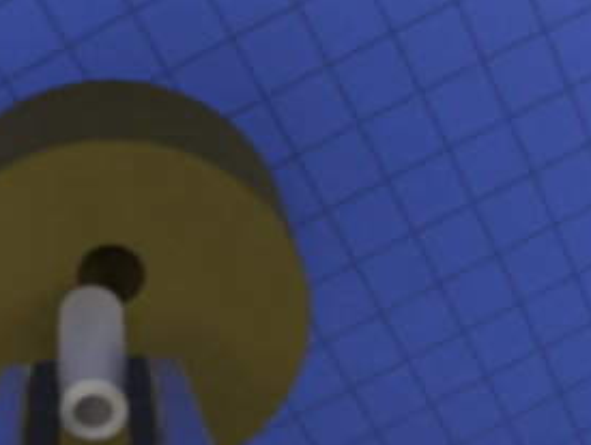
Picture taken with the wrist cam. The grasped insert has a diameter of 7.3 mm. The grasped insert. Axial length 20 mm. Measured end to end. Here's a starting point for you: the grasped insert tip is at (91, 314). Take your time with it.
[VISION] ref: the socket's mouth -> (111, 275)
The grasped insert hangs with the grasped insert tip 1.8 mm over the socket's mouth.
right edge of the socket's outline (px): (145, 275)
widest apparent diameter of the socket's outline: 69 px
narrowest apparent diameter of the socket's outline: 61 px
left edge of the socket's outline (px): (76, 276)
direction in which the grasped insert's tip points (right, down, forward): [-0.20, -0.49, 0.85]
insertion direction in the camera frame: [-0.19, -0.48, 0.86]
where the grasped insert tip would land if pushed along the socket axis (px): (91, 306)
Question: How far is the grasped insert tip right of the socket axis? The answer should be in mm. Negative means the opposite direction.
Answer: -2.4
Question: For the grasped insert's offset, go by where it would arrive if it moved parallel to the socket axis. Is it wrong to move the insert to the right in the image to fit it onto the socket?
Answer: No
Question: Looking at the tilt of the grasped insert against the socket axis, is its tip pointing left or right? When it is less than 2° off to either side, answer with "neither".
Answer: neither
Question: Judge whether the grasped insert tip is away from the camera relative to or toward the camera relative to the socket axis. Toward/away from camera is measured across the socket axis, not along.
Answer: away
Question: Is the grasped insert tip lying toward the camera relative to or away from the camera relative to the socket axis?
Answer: away
